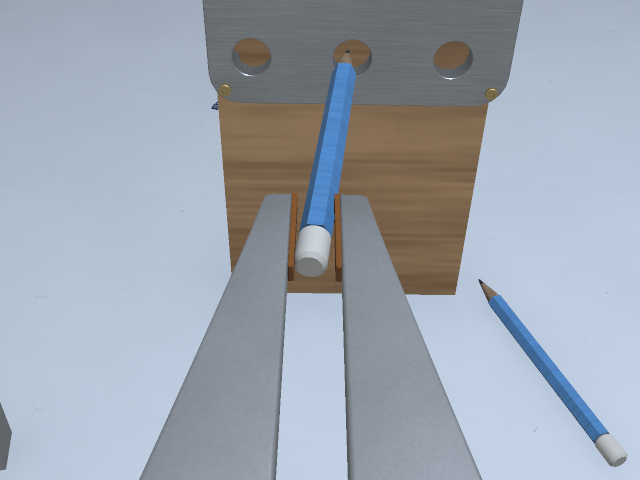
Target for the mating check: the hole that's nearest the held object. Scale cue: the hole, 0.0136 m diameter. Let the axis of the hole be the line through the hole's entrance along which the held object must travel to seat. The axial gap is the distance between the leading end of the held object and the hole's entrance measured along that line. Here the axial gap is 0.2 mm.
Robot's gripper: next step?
Swing the held object's back end 6 degrees to the right, pivoting on its leading end. Move the held object 3.2 mm further from the camera. Then slide it straight in.
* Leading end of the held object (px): (347, 50)
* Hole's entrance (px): (352, 58)
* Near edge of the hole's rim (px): (351, 40)
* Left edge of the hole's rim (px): (332, 60)
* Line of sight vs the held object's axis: 25 degrees
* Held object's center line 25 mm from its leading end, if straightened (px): (350, 82)
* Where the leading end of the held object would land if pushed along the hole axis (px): (347, 50)
